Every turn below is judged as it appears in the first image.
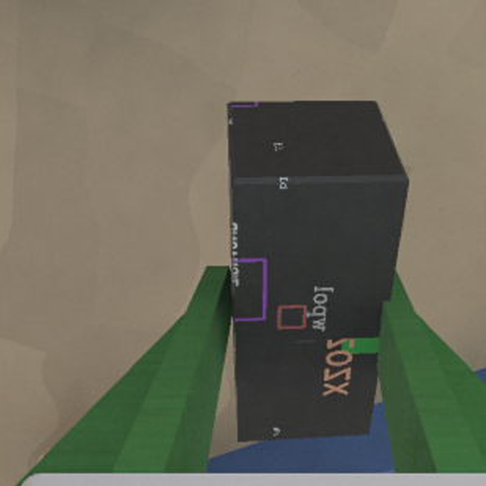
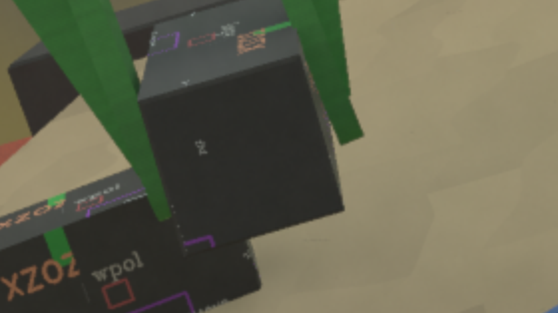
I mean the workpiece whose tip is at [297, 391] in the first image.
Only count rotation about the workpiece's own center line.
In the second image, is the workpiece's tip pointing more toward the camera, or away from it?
toward

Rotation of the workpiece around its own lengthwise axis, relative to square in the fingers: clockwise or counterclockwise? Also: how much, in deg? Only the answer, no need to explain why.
counterclockwise, 6 degrees
